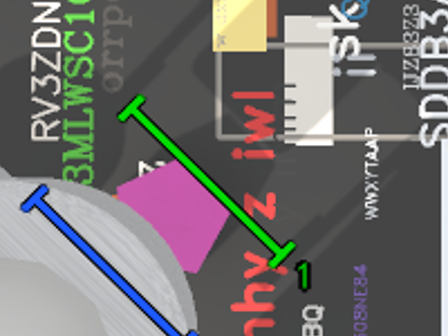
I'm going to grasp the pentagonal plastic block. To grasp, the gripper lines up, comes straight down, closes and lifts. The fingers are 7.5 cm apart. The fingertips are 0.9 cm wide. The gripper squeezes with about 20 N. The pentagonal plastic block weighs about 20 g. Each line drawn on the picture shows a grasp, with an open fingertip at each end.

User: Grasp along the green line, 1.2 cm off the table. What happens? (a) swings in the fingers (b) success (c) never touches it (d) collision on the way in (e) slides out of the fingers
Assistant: b
